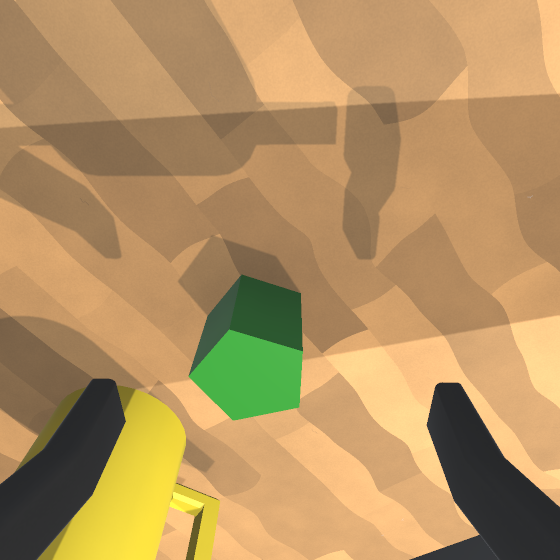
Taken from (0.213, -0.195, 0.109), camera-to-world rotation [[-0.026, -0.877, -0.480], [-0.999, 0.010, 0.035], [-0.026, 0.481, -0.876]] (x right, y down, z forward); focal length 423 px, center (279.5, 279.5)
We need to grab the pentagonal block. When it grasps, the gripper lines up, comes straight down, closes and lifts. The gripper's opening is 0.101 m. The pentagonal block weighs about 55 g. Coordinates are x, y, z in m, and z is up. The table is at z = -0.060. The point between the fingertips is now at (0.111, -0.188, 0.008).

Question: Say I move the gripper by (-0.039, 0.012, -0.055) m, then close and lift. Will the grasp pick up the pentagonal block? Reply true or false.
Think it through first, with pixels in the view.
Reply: Open fingertips: (153, 378) and (360, 380)
Their height above the table: 0.012 m
Way in: clear.
The fingers overlap it by 0.031 m from their tips.
They only catch its edge, so the first finger pushes it aside.
Answer: false
